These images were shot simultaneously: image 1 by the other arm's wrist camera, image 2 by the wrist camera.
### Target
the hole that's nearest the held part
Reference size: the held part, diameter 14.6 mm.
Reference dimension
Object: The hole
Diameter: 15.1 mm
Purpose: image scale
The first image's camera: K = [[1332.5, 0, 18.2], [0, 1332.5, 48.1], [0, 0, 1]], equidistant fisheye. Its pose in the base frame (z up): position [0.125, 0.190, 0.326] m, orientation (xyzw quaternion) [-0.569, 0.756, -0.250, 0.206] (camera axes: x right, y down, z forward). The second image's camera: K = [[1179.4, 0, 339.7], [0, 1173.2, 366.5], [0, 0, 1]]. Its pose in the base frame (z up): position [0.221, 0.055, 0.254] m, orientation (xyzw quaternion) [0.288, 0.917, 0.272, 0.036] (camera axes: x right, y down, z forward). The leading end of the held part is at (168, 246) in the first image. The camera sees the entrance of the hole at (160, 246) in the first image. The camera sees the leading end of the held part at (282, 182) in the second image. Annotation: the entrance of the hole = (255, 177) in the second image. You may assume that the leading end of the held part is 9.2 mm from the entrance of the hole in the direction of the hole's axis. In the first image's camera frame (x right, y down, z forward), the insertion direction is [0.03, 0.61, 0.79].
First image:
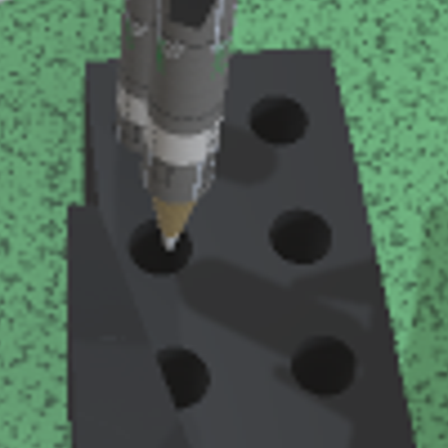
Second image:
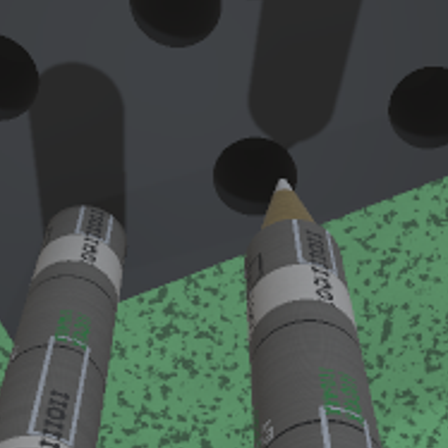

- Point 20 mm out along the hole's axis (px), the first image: (165, 202)
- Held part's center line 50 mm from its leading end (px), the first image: (182, 120)
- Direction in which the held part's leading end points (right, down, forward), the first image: [0.04, 0.61, 0.79]
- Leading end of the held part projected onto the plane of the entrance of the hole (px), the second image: (279, 162)
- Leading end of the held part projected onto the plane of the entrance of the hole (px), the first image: (166, 265)
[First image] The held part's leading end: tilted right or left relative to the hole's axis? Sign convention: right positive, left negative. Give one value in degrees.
1
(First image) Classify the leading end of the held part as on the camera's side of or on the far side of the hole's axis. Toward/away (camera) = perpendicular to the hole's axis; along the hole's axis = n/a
Camera's side
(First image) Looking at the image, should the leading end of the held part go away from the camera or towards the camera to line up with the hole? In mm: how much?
Away, 4.8 mm
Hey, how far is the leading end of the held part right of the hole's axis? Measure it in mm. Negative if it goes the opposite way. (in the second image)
4.6
